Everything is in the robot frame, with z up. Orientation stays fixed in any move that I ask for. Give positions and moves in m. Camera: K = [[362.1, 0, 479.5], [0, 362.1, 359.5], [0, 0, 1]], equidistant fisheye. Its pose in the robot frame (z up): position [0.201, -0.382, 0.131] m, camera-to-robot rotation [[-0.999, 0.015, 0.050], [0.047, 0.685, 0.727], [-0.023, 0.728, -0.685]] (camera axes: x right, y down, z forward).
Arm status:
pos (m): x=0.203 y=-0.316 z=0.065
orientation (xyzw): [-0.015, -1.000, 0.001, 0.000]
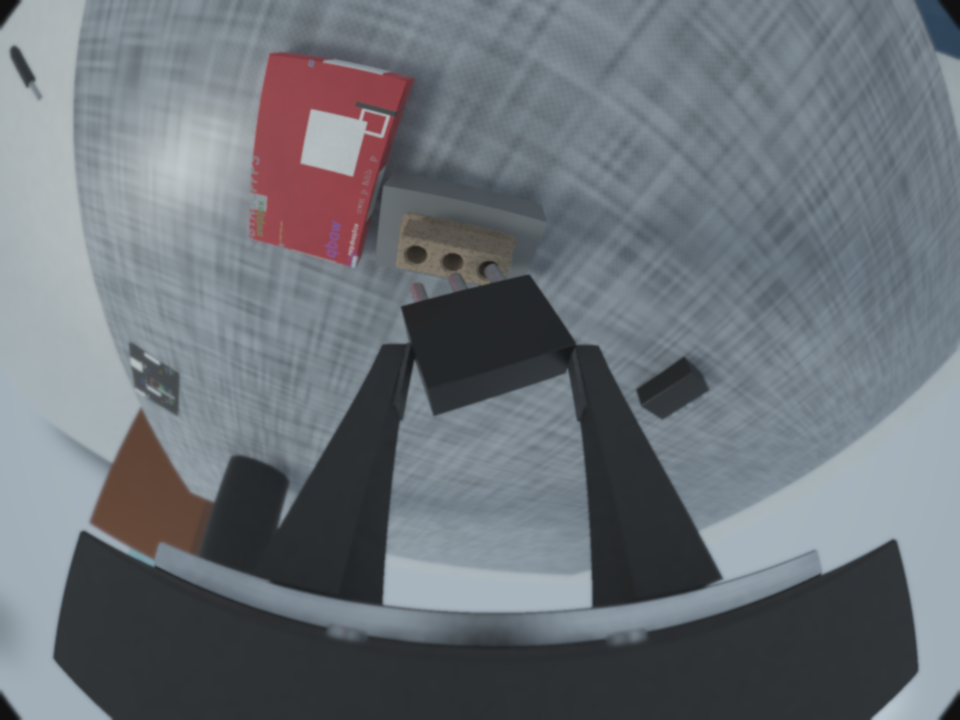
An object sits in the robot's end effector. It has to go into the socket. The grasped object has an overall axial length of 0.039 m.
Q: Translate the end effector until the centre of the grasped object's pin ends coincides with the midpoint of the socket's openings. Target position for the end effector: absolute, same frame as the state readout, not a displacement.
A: x=0.204 y=-0.316 z=0.056
